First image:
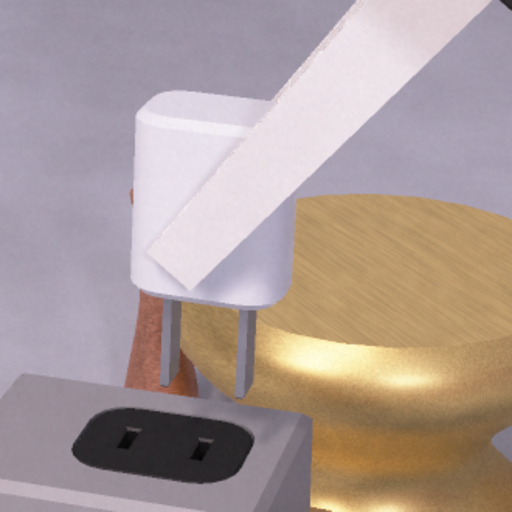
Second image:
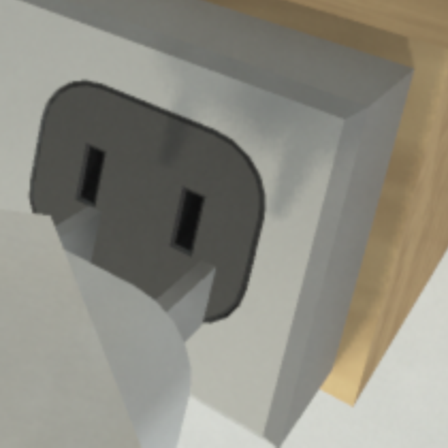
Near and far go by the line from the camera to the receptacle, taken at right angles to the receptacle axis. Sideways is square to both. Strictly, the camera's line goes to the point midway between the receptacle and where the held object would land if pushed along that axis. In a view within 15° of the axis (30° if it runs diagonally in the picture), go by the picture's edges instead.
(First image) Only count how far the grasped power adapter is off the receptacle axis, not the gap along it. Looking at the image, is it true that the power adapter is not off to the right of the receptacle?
No
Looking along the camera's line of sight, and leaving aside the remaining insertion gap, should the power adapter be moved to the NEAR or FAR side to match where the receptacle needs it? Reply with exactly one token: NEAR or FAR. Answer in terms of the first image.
FAR
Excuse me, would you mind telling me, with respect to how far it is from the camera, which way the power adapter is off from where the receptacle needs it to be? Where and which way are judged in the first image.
Too near the camera
